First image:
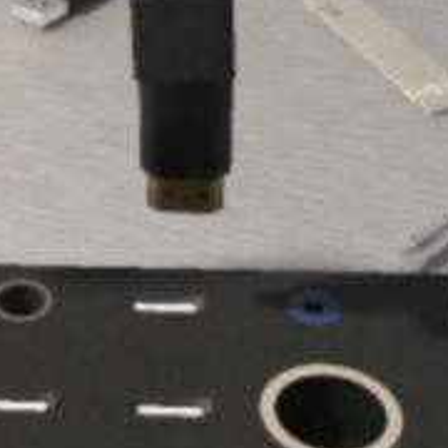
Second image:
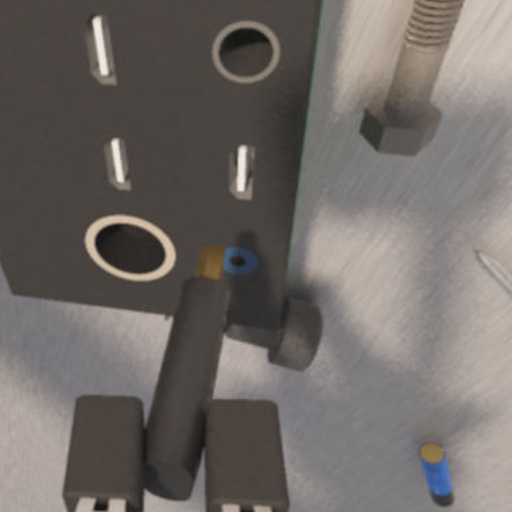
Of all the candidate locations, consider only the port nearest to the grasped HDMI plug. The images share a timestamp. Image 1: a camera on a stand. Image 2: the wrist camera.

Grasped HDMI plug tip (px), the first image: [185, 206]
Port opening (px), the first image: [165, 303]
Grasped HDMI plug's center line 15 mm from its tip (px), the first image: [185, 139]
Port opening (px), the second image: [241, 173]
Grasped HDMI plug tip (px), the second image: [211, 268]
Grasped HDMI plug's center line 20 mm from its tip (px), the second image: [193, 352]
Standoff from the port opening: 0.025 m
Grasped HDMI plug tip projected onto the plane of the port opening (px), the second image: [229, 185]
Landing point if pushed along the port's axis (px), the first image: [184, 312]
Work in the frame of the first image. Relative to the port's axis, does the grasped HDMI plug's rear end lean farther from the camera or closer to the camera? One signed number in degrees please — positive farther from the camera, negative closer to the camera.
0
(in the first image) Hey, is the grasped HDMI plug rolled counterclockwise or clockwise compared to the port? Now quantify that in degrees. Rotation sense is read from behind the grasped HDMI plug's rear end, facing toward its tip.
2 degrees clockwise
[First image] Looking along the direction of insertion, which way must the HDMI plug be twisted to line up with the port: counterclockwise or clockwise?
counterclockwise
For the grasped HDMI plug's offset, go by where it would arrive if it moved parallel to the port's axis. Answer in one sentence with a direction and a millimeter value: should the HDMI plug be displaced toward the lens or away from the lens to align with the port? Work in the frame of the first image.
It should be displaced 2 mm away from the lens.
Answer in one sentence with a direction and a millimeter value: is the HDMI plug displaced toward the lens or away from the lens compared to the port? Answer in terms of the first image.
It is displaced 2 mm toward the lens.
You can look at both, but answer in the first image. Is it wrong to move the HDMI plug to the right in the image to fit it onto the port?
Yes
